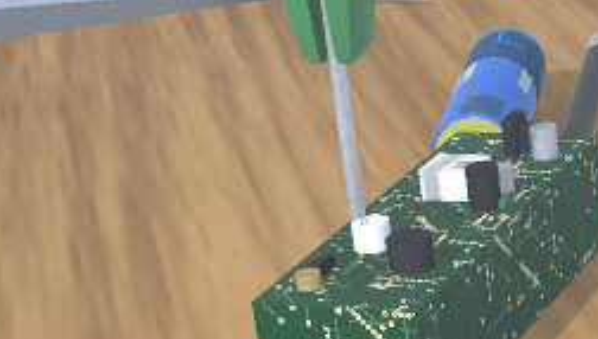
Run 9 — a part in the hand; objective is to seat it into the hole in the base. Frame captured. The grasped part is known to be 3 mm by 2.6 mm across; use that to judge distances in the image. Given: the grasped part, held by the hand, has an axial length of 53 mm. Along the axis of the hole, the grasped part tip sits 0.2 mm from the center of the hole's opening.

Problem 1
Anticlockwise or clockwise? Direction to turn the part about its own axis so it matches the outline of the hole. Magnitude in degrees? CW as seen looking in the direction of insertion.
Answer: Hard to tell from this view: somewhere between 48° clockwise and 14° anticlockwise. A closer look or another angle would help.
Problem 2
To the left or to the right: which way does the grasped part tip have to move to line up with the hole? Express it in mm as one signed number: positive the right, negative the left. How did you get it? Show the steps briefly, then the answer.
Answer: Leading end at x=358, y=216, hole at x=369, y=221
Gap along the axis ≈ 0.2 mm
Pushed straight in, it lands at x=358, y=217
Its miss has a component of 11.0 px to the left
Scale that way ≈ 5.87 px/mm
Offset = 11.0 / 5.87 = 1.9 mm
Answer: +1.9
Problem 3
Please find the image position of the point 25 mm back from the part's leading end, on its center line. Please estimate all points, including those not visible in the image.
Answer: x=338, y=75
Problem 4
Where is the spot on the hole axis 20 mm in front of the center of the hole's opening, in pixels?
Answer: x=354, y=109
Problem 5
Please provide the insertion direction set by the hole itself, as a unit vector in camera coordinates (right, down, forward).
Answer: [0.09, 0.90, 0.42]
